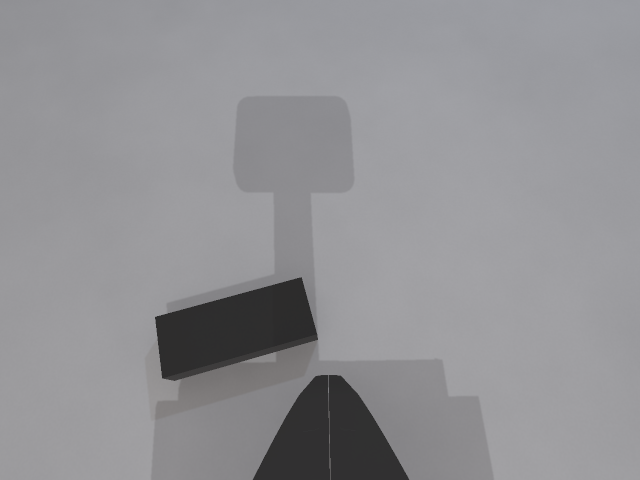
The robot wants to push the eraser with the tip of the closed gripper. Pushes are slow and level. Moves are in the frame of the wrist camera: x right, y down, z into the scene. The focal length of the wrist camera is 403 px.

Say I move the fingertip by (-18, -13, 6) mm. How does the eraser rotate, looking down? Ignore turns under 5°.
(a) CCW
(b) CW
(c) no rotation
a

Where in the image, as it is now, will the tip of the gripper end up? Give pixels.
(275, 334)

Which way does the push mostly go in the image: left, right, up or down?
left

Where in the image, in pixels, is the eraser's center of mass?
(238, 328)
